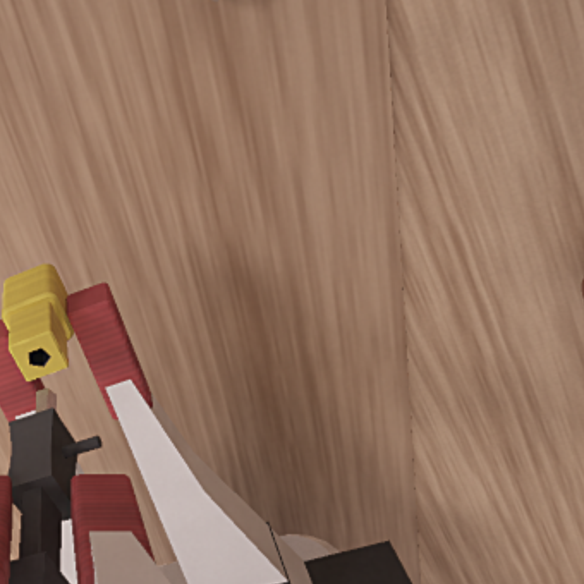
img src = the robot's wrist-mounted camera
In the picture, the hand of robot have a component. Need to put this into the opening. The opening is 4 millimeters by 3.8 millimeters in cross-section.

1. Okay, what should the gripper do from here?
Tilt the component's rear end 3° right and 5° to the near side, pivoting on its tip. Twist it 3° clockwise, as seen from its rear end. Shift the component 1 mm left and 3 mm to the near side. Then guide it straight in.
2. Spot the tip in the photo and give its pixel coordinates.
(46, 395)
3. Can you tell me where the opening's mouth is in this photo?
(38, 357)
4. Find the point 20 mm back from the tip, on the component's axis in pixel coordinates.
(43, 482)
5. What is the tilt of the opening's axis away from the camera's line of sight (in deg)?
34°
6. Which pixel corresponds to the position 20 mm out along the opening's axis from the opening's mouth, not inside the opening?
(40, 428)
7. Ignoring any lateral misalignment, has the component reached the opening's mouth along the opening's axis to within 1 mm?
No
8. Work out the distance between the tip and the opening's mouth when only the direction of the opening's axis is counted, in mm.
7 mm
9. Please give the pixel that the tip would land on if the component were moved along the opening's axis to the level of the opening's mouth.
(45, 370)
